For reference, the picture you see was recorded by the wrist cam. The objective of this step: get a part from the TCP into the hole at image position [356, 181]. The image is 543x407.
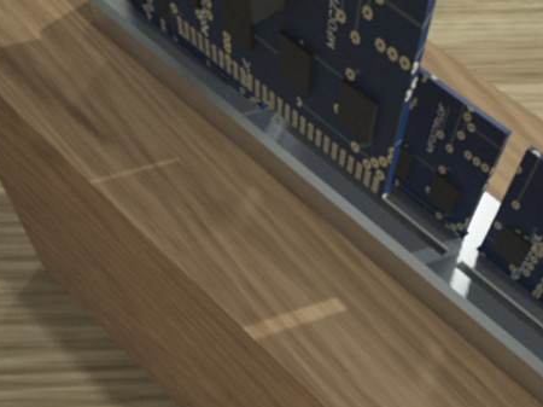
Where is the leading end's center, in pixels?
x=273, y=106
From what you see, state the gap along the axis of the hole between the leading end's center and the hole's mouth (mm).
36.1
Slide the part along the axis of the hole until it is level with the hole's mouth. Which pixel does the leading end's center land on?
x=271, y=233
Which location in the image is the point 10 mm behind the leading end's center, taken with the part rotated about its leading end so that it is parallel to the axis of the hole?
x=274, y=57
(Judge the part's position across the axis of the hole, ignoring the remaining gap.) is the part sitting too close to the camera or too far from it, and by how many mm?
too close to the camera, 17.8 mm
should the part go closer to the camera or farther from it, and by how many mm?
farther from the camera, 17.8 mm
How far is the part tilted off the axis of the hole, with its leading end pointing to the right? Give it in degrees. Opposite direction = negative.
0
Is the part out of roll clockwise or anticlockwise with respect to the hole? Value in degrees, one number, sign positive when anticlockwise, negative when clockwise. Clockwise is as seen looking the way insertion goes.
0
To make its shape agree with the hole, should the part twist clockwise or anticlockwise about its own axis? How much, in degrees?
0°
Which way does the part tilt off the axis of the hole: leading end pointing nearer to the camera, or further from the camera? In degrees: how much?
2° further
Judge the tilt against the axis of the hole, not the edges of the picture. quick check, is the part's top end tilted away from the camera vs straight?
no
